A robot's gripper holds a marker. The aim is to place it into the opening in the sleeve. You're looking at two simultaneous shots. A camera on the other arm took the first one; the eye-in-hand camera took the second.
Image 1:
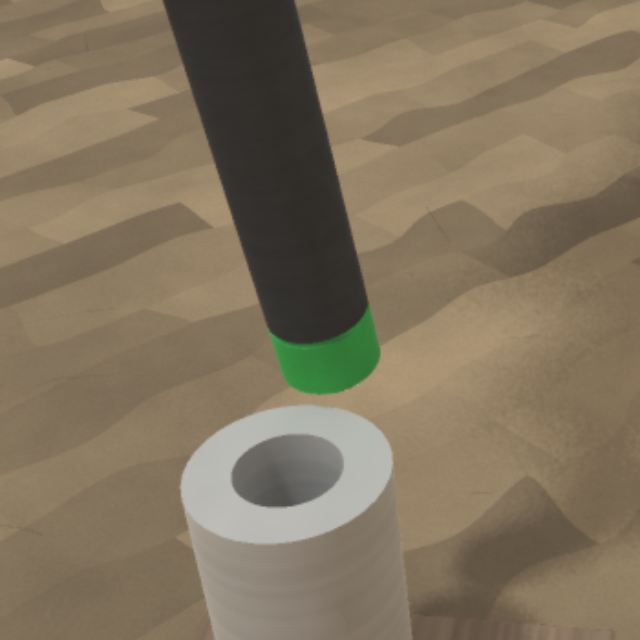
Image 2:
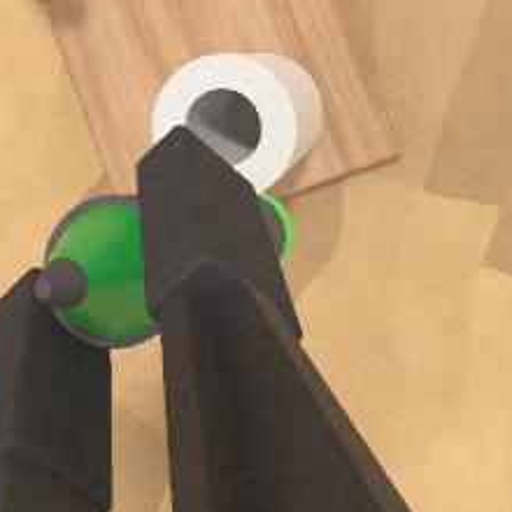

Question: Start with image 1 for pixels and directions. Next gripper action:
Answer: Tilt the marker's tail end 6.2° to the right and 5.4° away from the viewer, pivoting on its leading end. Move the marker 0.9 cm to the left and 1.9 cm toward the viewer. Then slide it straight in.
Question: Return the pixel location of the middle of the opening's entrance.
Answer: [287, 469]
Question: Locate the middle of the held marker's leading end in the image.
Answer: [332, 364]
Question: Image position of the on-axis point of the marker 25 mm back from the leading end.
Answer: [296, 235]
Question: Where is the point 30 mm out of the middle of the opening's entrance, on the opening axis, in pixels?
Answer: [257, 290]
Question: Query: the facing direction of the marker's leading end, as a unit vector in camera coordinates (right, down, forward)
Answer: [0.10, 0.77, 0.63]
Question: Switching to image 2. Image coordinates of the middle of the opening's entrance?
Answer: [222, 127]
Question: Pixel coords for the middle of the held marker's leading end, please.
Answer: [253, 232]
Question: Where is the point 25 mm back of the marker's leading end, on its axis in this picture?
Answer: [231, 238]
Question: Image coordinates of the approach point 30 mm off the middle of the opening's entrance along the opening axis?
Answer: [187, 141]
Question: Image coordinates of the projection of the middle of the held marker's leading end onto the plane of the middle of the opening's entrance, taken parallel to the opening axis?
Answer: [256, 229]
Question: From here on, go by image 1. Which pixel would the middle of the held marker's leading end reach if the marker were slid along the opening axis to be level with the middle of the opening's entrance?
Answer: [334, 381]
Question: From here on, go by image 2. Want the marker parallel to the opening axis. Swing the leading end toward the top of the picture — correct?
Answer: Yes
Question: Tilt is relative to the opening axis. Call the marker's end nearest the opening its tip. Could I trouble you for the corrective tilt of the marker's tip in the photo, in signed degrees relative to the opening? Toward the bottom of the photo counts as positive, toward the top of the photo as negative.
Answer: -8.2°
